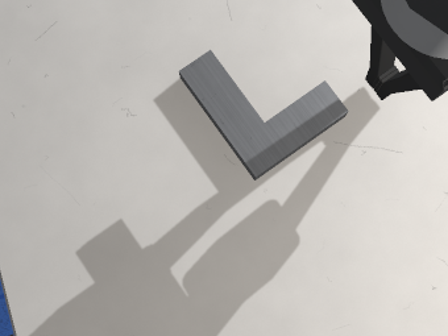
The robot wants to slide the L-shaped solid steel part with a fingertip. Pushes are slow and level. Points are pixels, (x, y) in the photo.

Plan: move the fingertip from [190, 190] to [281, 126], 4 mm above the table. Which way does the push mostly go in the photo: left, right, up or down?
right

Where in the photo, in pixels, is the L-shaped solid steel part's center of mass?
[258, 116]

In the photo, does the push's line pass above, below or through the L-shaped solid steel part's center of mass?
Below it

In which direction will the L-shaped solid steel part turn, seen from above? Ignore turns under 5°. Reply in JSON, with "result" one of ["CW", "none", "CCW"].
{"result": "CCW"}
